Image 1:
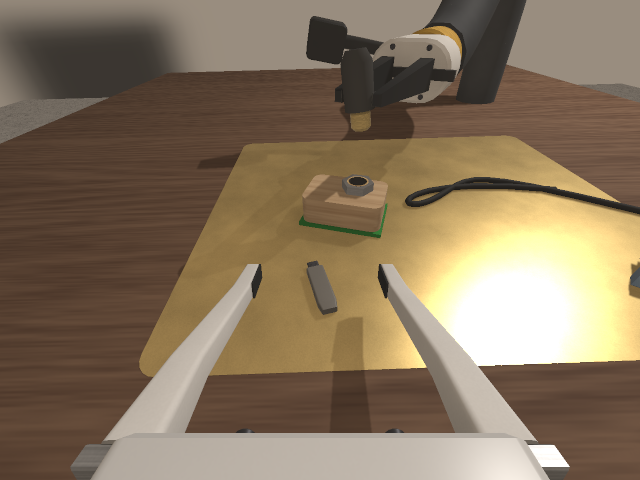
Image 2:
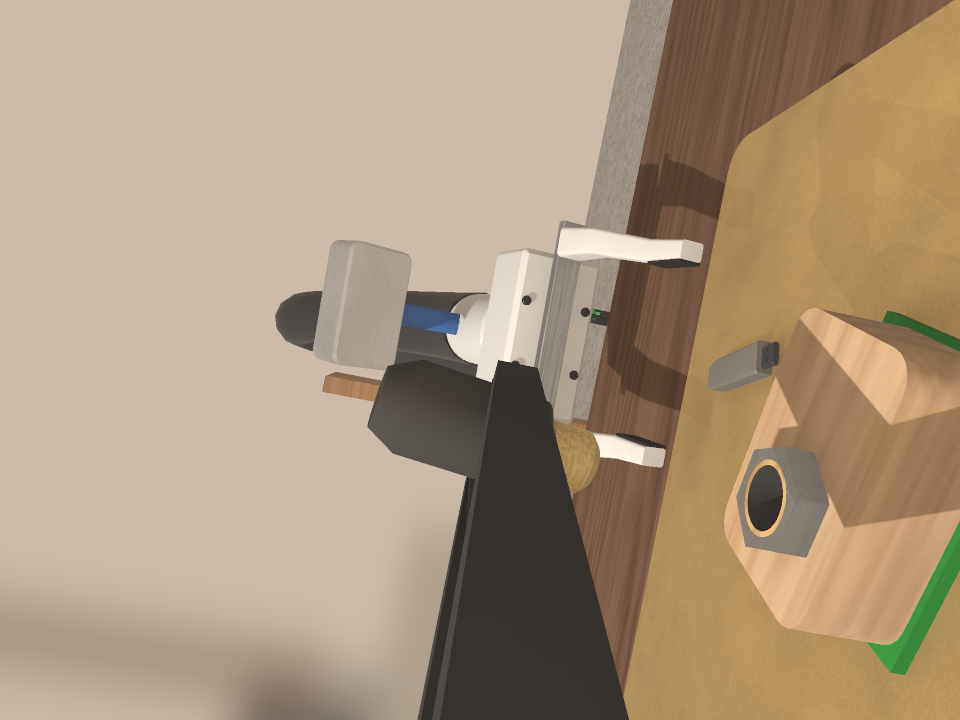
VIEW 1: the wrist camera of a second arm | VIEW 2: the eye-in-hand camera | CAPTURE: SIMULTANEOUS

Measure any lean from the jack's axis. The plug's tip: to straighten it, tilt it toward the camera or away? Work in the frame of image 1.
Away, by 4°.
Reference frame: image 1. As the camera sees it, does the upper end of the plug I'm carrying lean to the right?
No
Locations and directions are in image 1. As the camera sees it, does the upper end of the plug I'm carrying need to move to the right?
Yes
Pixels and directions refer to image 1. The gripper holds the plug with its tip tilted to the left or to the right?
The tip is tilted to the right.
